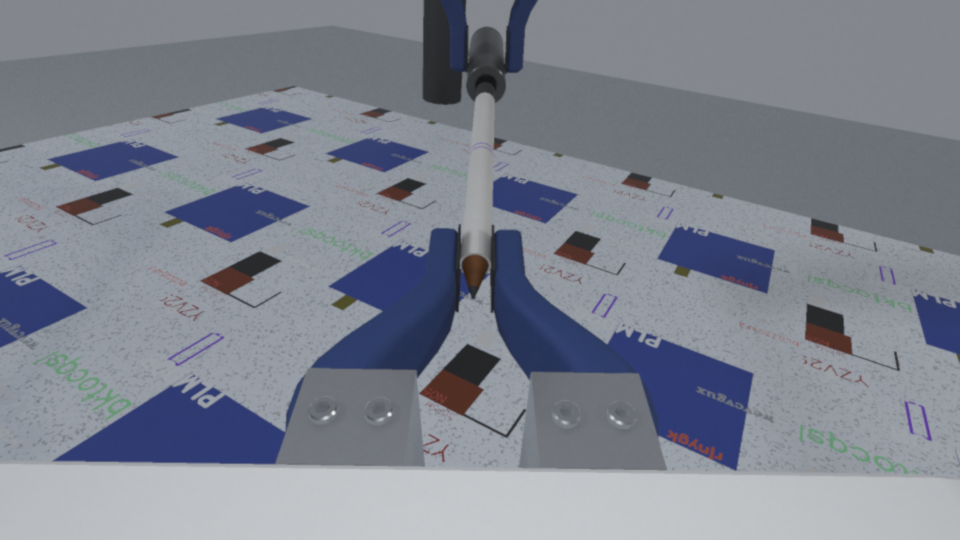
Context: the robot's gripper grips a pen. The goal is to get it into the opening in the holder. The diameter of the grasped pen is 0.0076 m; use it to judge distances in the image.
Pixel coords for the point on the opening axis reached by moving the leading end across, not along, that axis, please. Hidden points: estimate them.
(486, 86)
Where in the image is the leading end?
(485, 90)
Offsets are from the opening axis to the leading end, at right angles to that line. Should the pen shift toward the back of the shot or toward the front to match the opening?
Toward the front
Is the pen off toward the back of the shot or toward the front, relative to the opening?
Toward the back
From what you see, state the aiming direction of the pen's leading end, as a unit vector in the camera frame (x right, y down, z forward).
[0.03, -0.64, 0.77]
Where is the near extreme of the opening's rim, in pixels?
(486, 75)
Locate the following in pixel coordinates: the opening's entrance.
(486, 86)
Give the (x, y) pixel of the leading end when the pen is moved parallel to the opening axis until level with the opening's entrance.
(485, 90)
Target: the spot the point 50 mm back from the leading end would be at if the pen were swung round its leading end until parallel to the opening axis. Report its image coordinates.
(484, 145)
